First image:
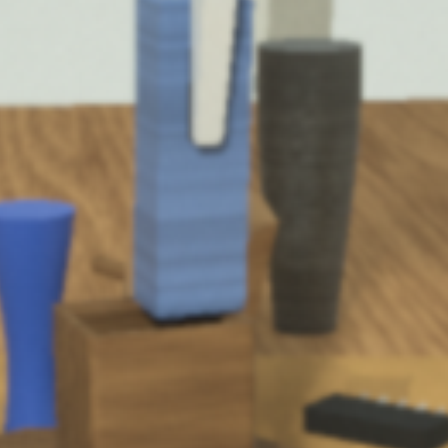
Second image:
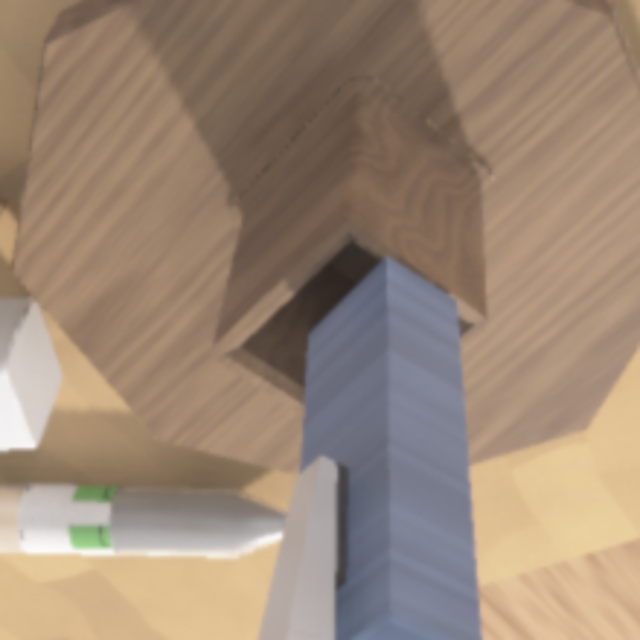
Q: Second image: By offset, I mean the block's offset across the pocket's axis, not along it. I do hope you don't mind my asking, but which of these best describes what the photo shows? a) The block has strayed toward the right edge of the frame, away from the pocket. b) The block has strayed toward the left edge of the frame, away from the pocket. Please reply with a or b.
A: a
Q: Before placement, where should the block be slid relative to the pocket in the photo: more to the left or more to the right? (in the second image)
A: It should be slid more to the left.
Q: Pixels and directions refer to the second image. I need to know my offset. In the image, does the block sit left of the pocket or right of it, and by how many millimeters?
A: Right of it, 4 mm
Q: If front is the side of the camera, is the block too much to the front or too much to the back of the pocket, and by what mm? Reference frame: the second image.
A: Too much to the front, 5 mm.
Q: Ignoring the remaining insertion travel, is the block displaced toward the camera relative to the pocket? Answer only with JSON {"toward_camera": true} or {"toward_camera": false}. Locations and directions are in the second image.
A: {"toward_camera": true}
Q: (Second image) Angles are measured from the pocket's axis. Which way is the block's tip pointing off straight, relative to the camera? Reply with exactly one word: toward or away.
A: toward
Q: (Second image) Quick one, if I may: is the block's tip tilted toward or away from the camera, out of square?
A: Toward
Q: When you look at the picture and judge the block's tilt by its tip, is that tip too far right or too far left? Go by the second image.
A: The tip is too far left.
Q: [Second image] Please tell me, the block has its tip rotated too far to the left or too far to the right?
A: Too far to the left.
